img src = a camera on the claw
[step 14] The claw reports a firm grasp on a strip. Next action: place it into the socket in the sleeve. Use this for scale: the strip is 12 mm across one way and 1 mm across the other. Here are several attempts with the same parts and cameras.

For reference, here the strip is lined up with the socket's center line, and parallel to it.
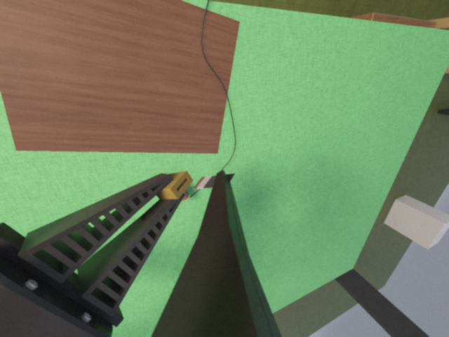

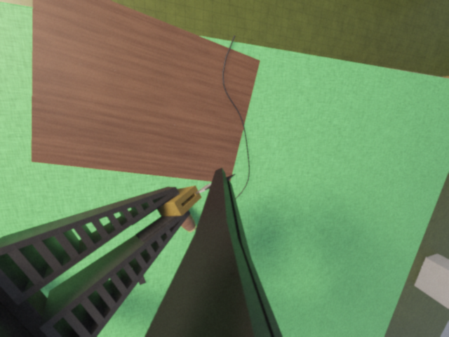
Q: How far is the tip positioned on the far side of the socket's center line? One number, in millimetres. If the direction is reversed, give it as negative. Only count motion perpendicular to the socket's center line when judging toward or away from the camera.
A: +11.8
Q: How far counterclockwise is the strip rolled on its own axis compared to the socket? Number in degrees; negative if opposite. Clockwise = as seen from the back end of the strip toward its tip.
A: -3
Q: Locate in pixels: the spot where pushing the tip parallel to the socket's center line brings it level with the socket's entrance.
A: (201, 189)

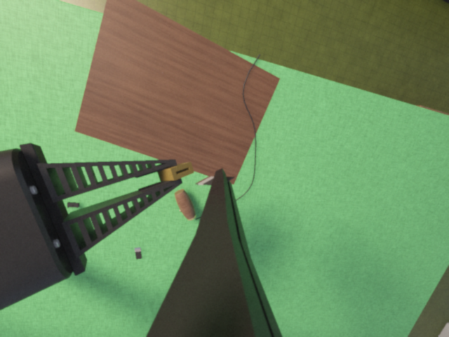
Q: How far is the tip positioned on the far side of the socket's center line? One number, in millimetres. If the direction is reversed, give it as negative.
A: -3.6
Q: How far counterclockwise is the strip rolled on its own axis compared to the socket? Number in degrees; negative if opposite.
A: +5
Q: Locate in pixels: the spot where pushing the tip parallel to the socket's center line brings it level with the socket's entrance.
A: (180, 181)
